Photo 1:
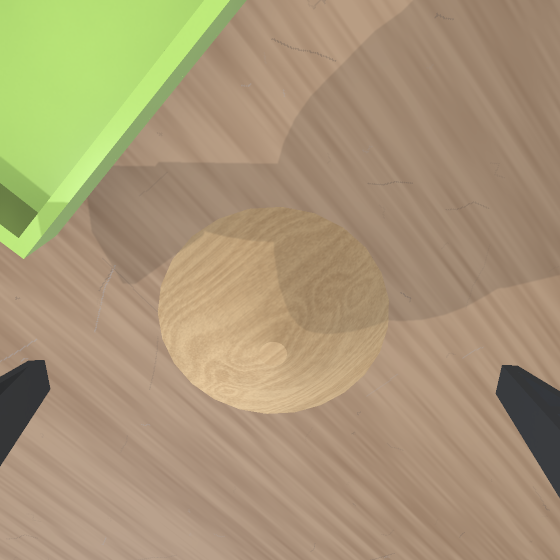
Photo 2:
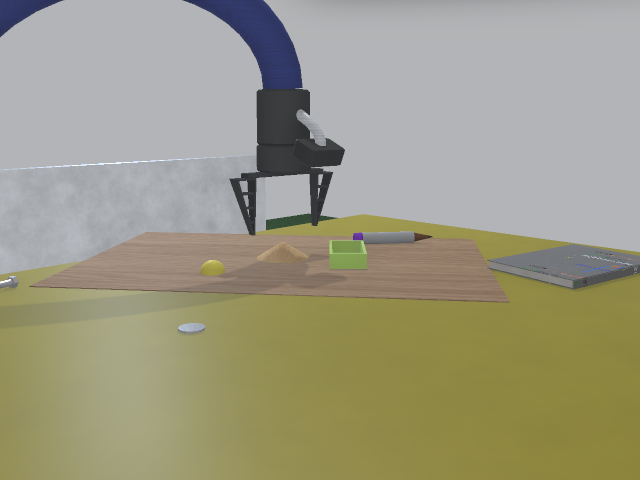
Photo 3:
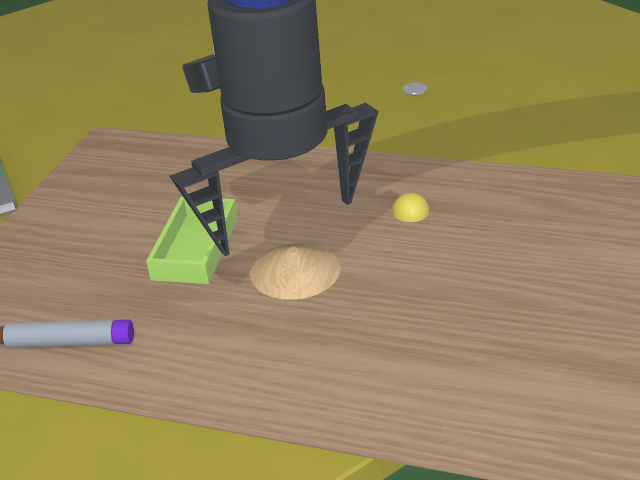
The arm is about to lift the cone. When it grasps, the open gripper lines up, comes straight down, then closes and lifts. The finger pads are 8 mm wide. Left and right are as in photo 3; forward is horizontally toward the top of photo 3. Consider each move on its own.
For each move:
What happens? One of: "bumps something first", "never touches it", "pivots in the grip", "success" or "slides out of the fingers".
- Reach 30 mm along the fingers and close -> slides out of the fingers
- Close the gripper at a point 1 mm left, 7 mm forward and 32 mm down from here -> slides out of the fingers
